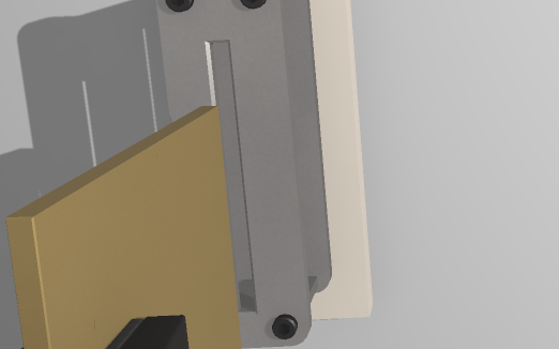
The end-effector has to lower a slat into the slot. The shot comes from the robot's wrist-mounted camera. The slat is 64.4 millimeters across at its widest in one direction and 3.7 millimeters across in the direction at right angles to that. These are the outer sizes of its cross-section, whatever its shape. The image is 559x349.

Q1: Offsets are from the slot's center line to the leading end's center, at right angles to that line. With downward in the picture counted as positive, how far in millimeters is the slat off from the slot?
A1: +11.7 mm

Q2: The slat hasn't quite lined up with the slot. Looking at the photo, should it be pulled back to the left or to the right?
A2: It should be pulled back to the left.

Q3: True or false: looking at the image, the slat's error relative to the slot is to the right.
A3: True

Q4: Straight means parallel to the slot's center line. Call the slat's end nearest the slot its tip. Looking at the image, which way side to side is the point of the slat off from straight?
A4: Right

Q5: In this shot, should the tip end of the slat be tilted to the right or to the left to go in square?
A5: It should be tilted to the left.
